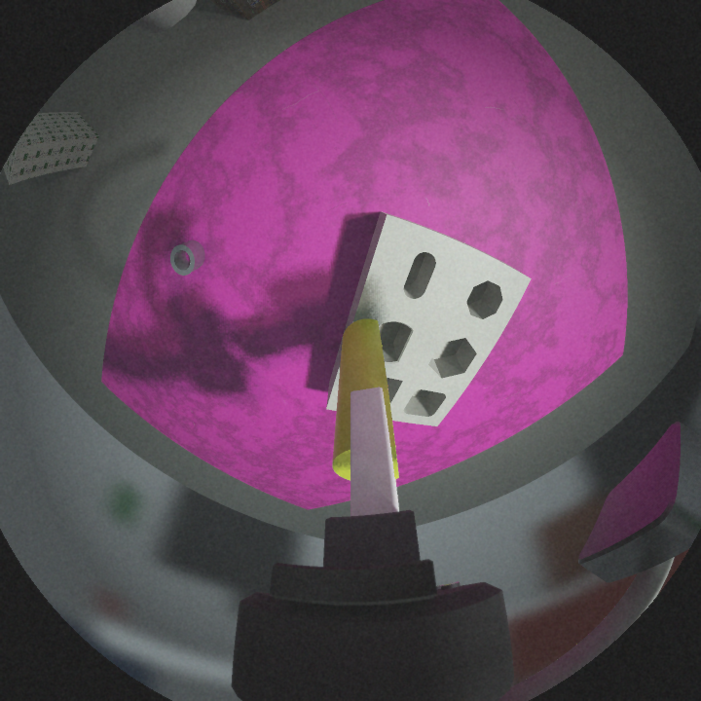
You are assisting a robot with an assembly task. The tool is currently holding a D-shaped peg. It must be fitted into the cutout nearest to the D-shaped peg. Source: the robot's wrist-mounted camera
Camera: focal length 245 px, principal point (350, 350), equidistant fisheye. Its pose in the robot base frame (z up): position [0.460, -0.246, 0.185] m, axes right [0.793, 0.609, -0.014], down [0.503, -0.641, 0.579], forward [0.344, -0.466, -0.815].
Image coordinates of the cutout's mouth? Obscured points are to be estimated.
(391, 343)
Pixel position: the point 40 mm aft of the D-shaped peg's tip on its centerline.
(369, 377)
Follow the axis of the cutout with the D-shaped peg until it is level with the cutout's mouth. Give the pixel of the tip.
(366, 339)
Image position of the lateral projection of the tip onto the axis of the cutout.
(392, 344)
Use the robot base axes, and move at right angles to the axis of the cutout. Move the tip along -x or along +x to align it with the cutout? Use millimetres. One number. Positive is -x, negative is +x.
-16.9
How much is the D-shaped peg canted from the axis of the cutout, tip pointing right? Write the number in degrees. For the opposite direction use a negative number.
0.3
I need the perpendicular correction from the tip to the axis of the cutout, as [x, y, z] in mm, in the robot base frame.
[16.9, 8.3, 0.0]
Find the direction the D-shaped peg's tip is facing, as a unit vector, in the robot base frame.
[0.01, 0.00, -1.00]
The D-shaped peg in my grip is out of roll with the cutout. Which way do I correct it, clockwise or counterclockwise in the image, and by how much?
Clockwise, by 26.5°.
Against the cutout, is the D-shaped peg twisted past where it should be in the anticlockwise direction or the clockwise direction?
anticlockwise
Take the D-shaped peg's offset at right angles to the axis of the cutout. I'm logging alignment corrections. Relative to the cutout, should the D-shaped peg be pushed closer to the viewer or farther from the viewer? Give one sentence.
It should be pushed farther from the viewer.
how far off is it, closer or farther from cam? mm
closer, 7.2 mm
